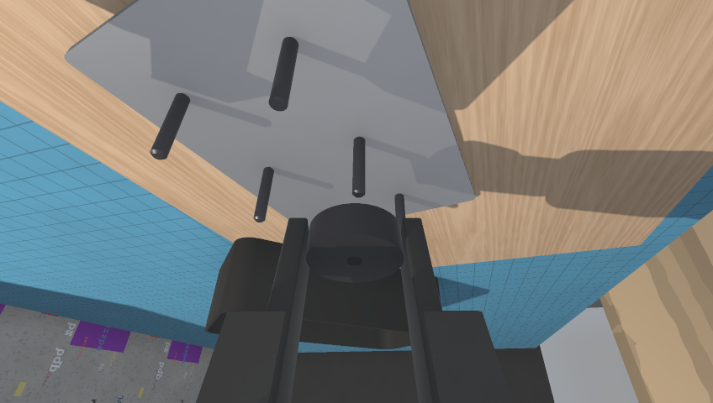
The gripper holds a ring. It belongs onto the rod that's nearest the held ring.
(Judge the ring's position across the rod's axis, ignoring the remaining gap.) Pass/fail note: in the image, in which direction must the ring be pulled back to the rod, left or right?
Right
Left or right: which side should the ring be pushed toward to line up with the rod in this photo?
right
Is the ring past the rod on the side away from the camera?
No
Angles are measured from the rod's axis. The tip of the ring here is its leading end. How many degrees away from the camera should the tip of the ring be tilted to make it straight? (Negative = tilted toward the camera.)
-8°
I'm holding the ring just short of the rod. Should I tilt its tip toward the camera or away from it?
Toward the camera.
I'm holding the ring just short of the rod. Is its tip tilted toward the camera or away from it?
Away from the camera.
